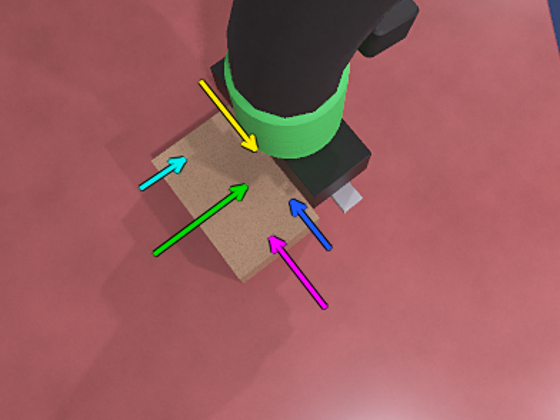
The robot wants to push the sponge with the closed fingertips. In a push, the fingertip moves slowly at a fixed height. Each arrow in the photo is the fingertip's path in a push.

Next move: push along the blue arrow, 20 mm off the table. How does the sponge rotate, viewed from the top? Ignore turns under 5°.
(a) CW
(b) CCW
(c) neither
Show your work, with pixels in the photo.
The push goes from [329, 247] to [292, 201].
In the photo, it goes mostly up.
The center of mass is at [236, 193].
The push's line passes right of the center of mass.
Pushing up, right of the center of mass, turns it counterclockwise.
Answer: b
